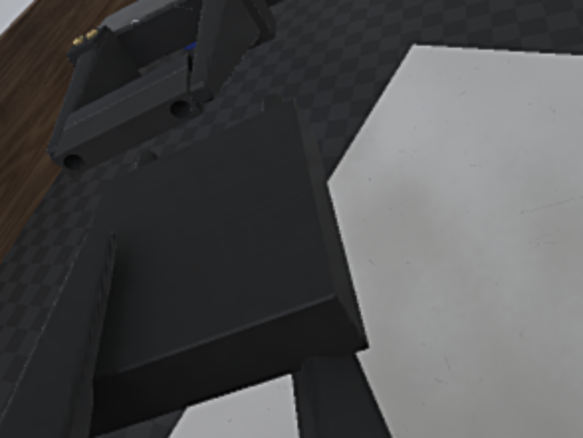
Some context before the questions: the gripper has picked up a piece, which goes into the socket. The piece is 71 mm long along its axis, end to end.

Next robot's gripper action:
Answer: Swing the piece's tail end 3° to the right and 4° away from the viewer, pivoting on its leading end. Move the piece 25.8 mm to the left and 14.6 mm away from the viewer. Then push it straight in.

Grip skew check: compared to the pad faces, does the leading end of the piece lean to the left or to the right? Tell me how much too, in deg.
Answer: 3° right

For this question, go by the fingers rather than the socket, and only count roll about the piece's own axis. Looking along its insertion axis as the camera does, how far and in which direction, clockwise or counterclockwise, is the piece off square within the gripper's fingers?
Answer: It's 30° counterclockwise off square in the fingers.

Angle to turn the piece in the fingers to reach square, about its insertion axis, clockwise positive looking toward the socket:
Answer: +30°
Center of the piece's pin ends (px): (208, 131)
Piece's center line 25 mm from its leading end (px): (205, 189)
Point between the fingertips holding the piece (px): (195, 242)
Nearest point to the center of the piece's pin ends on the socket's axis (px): (121, 161)
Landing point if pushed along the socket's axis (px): (208, 107)
